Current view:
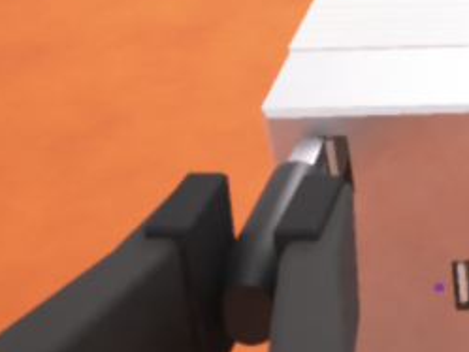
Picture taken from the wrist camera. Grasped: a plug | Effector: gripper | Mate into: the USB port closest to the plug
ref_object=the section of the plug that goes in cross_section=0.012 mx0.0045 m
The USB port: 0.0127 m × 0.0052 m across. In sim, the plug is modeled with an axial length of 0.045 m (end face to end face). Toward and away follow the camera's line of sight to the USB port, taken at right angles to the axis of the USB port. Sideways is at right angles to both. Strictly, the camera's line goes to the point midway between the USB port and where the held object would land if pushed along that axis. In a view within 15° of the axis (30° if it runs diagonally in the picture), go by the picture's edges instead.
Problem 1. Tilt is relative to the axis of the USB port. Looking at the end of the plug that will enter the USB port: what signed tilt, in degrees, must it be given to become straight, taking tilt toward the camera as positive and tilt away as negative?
8°

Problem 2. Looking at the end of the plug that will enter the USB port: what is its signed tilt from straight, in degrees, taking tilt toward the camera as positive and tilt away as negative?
-8°

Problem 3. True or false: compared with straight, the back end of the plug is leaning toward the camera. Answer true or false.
true

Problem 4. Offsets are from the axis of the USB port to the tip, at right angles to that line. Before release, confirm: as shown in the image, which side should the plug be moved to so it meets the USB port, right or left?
Right

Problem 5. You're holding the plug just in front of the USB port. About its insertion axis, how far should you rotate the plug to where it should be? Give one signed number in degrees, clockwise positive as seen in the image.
-3°

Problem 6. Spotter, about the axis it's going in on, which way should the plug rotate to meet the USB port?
Counterclockwise
